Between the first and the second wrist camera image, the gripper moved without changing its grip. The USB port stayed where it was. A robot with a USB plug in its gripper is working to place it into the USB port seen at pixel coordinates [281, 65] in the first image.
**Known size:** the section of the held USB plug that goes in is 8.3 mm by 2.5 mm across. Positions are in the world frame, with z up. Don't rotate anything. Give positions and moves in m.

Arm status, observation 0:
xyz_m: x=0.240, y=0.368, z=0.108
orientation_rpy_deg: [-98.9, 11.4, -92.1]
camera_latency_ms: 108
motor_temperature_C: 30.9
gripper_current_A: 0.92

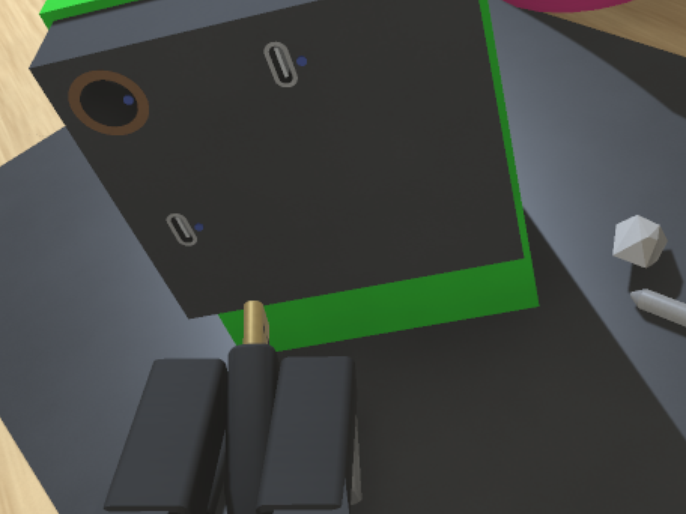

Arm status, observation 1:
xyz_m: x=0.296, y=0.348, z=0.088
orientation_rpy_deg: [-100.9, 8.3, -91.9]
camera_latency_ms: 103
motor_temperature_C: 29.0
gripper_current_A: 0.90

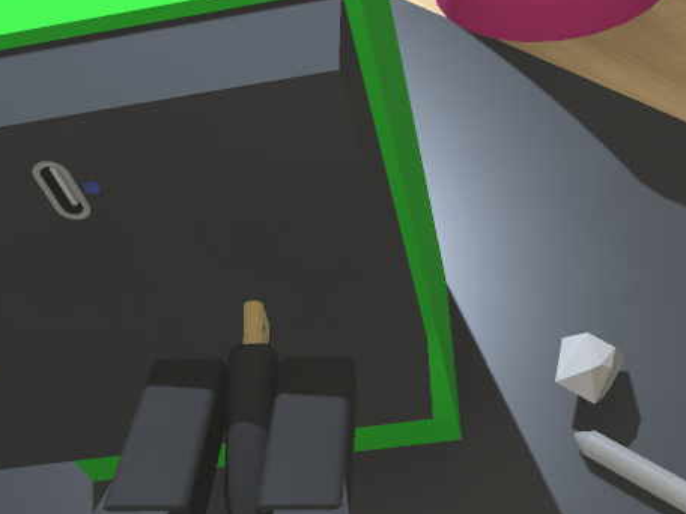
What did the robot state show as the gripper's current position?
x=0.296, y=0.348, z=0.088
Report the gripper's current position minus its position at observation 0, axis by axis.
x=0.056, y=-0.020, z=-0.020
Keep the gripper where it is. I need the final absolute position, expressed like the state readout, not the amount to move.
x=0.296, y=0.348, z=0.088
